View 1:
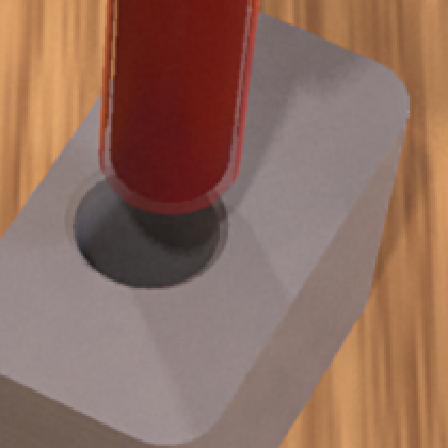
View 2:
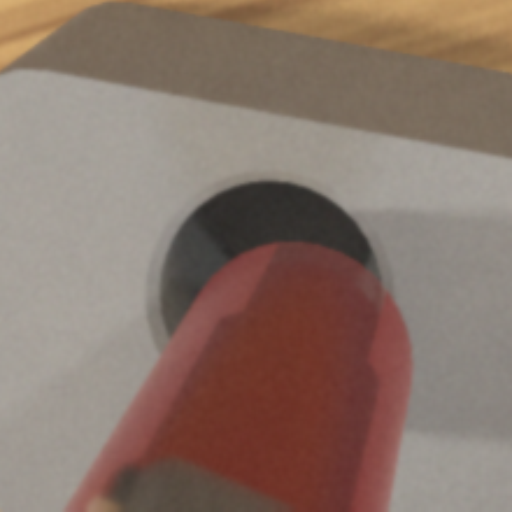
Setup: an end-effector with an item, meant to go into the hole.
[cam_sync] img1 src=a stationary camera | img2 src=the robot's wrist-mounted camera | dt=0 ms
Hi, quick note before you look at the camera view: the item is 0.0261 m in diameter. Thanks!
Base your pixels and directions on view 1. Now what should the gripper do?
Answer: Swing the item's rear end 4 degrees away from the camera, pivoting on its tip. Move the item 2.7 mm left and 4.0 mm toward the camera. Then slide it straight in.

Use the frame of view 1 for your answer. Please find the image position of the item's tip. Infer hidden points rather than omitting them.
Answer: (169, 157)

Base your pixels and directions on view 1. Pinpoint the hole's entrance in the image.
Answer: (146, 223)

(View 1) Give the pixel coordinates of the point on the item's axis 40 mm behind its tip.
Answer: (180, 26)

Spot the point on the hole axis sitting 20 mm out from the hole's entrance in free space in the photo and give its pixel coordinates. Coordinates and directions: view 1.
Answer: (154, 157)

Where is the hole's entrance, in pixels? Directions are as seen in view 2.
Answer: (269, 297)

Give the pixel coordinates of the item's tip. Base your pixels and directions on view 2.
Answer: (297, 357)

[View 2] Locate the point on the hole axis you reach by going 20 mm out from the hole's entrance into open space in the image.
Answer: (254, 354)

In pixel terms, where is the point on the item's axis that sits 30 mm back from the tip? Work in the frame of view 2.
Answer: (256, 464)

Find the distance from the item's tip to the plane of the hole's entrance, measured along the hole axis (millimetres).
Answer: 15.4 mm

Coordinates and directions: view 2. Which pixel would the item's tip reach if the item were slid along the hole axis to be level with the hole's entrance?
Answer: (306, 313)

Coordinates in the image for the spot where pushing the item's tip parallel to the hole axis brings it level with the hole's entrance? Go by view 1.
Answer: (163, 207)
